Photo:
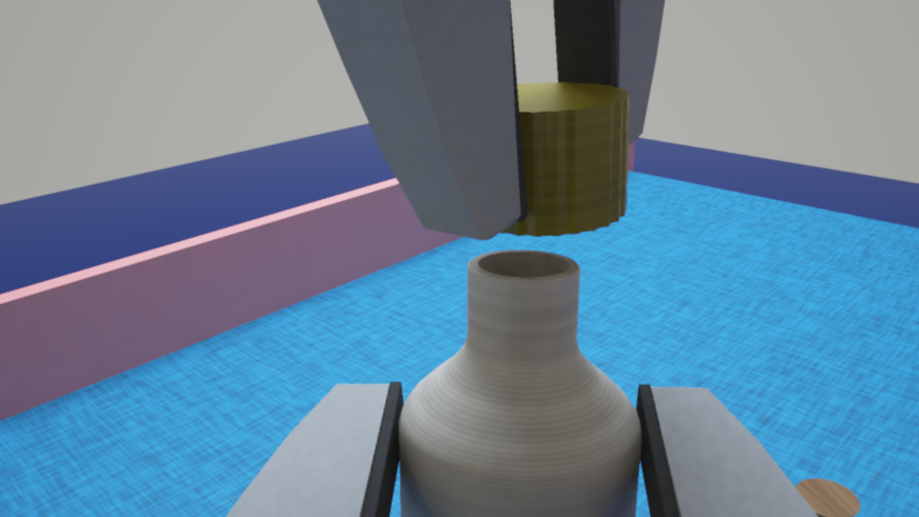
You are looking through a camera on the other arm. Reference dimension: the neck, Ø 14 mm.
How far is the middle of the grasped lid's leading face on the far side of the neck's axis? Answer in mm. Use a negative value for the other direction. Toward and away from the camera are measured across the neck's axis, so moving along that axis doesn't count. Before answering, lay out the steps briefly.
Leading end at (544, 208), neck at (523, 263)
Gap along the axis ≈ 6.5 mm
Pushed straight on, it lands at (542, 258)
Its miss has a component of 5.4 px away from the camera
Scale that way ≈ 2.18 px/mm
Offset = 5.4 / 2.18 = 2.5 mm
So: 2.5
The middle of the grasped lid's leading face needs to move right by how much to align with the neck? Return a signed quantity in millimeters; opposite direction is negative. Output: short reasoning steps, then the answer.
Leading end at (544, 208), neck at (523, 263)
Gap along the axis ≈ 6.5 mm
Pushed straight on, it lands at (542, 258)
Its miss has a component of 18.6 px right
Scale that way ≈ 7.99 px/mm
Offset = 18.6 / 7.99 = 2.3 mm
So: -2.3
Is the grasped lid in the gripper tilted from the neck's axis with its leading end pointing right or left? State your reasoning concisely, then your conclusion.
Leading end at (544, 208)
10 mm back along its center line: (543, 129)
If it were straight, that would be at (547, 128)
The difference has a component of 4.2 px left
At about 8.33 px/mm, that's 4.2 / 8.33 = 0.5 mm
Its back end leans asin(0.5 / 10) = 3° that way, so its leading end points right
So: right
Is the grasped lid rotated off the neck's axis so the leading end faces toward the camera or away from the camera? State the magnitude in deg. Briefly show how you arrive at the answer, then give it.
Leading end at (544, 208)
10 mm back along its center line: (543, 129)
If it were straight, that would be at (547, 128)
The difference has a component of 0.9 px toward the camera
At about 0.86 px/mm, that's 0.9 / 0.86 = 1.0 mm
Its back end leans asin(1.0 / 10) = 6° that way, so its leading end points away from the camera
So: away, 6 degrees
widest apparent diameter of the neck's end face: 112 px
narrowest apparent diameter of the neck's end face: 31 px
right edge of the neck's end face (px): (580, 265)
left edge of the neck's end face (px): (467, 261)
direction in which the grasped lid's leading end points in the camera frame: [0.05, 0.93, 0.36]
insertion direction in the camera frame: [-0.01, 0.97, 0.26]
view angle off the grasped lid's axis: 72 degrees
